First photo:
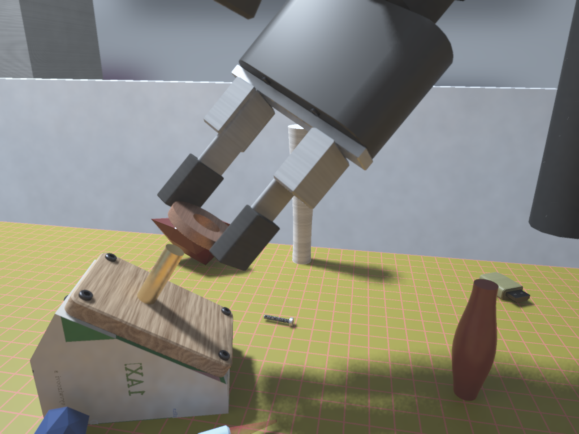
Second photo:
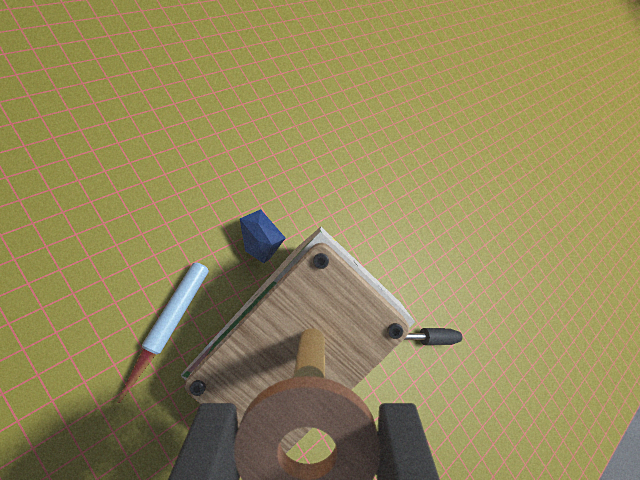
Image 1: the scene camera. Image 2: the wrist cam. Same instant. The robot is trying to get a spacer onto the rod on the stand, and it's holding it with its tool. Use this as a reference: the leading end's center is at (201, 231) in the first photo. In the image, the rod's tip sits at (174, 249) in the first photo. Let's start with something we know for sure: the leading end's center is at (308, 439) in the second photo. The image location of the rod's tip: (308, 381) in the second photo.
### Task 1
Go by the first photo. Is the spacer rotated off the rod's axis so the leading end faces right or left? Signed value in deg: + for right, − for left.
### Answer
-2
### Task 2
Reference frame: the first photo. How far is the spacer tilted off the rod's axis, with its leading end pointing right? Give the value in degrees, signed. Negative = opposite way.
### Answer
-2
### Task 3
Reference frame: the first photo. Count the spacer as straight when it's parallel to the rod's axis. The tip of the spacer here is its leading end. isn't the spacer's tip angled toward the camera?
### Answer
yes
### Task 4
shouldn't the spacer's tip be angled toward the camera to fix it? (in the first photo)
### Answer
no
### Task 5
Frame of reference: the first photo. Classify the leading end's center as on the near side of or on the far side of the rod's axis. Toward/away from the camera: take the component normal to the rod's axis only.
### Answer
Far side
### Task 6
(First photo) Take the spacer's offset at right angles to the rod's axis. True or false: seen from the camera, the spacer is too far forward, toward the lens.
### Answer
False
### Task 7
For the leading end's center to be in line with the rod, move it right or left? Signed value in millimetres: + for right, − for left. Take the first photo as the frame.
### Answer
-6.3
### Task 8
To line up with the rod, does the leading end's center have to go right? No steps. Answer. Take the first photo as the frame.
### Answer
No
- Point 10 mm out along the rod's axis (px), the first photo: (184, 233)
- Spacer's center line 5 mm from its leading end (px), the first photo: (206, 223)
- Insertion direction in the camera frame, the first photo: [-0.54, 0.81, 0.23]
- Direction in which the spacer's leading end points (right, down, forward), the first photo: [-0.56, 0.81, 0.19]
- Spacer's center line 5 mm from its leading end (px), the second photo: (307, 453)
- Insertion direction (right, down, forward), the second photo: [0.00, -0.13, 0.99]
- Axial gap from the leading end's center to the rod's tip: 12.0 mm
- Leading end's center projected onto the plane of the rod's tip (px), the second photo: (309, 412)
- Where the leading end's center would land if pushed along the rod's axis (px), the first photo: (189, 250)
